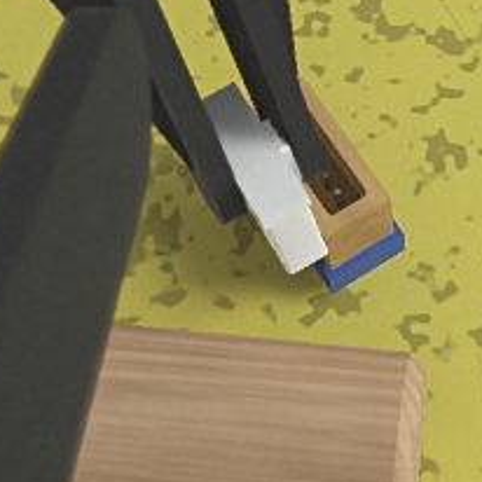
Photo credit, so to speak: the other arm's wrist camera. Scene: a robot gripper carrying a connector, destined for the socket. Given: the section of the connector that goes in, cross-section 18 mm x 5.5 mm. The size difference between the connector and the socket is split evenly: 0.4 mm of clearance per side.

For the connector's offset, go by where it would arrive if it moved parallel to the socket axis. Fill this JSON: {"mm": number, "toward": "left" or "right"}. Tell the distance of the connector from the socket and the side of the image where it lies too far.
{"mm": 6, "toward": "left"}

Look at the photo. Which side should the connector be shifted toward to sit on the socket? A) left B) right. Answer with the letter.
B

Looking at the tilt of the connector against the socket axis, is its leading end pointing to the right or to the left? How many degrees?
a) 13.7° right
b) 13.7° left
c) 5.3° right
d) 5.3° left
c

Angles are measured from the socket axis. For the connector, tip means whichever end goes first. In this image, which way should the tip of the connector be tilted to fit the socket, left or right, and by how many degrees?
Left, 5.3 degrees

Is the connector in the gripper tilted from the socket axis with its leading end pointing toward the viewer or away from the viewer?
toward

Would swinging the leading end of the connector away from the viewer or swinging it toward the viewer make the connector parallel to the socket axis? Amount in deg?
7.3° away

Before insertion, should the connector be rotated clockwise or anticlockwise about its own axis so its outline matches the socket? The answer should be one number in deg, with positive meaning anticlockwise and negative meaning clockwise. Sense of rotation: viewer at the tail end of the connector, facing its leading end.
2.5

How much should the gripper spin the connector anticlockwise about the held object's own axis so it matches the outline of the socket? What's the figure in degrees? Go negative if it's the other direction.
2.5

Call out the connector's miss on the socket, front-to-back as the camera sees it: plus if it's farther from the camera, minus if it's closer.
-12 mm

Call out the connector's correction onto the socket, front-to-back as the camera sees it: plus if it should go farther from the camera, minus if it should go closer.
+12 mm

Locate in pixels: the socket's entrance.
(313, 154)

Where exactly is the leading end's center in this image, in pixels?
(277, 213)

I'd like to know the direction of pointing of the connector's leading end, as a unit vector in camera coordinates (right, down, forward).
[0.13, 0.53, 0.84]

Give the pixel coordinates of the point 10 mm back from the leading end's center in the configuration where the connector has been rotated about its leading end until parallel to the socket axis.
(267, 178)

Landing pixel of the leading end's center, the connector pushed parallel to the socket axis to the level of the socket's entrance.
(285, 242)
